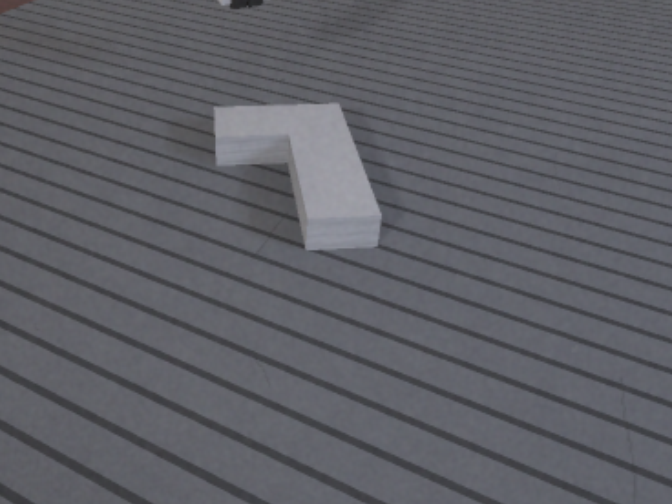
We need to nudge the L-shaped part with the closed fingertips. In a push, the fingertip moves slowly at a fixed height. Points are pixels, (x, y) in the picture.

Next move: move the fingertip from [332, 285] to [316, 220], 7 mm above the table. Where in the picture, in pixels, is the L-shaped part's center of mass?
[303, 158]

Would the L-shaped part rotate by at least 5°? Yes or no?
No
